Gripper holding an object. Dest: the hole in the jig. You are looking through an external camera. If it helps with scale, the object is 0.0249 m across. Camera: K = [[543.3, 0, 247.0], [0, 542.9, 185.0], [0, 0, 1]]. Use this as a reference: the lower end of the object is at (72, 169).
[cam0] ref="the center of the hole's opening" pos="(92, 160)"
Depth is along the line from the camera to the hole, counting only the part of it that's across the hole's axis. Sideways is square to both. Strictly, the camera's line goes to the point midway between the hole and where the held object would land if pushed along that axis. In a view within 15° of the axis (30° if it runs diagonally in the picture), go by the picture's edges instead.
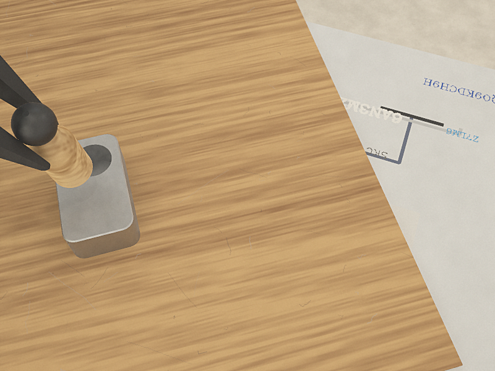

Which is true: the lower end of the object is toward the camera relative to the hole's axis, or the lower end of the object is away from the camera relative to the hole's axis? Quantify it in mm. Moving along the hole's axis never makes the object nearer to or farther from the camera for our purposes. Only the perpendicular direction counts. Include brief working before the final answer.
Lower end at (72, 169), hole at (92, 160)
Gap along the axis ≈ 23.3 mm
Pushed straight in, it lands at (82, 188)
Its miss has a component of 21.9 px toward the camera
Scale that way ≈ 1.25 px/mm
Offset = 21.9 / 1.25 = 17.5 mm
Answer: 17.5 mm toward
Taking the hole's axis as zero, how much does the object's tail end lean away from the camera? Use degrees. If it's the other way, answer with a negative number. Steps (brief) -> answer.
Lower end at (72, 169)
50 mm back along its center line: (41, 132)
If it were straight, that would be at (46, 118)
The difference has a component of 9.6 px toward the camera
At about 1.46 px/mm, that's 9.6 / 1.46 = 6.6 mm
Its tail end leans asin(6.6 / 50) = 8° that way, so its lower end points away from the camera
Answer: -8
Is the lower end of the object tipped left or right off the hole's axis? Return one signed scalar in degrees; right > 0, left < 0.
6
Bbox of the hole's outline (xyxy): [73, 144, 111, 176]
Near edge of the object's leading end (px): (80, 184)
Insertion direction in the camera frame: [0.00, 0.51, 0.86]
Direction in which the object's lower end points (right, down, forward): [0.03, 0.36, 0.93]
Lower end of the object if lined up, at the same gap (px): (83, 139)
